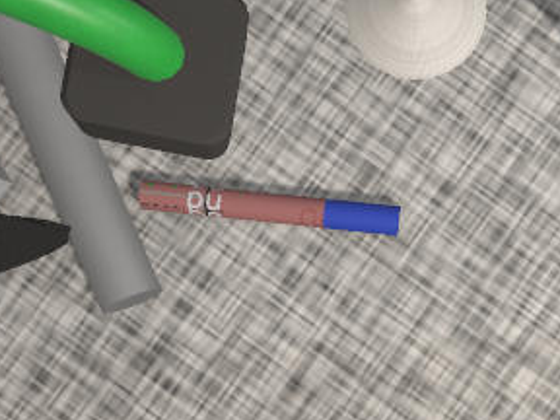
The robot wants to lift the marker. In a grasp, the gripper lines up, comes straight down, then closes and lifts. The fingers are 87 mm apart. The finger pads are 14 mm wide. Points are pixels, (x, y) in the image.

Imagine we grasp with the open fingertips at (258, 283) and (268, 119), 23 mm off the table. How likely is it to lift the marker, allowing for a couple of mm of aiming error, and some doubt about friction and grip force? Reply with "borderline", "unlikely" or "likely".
unlikely
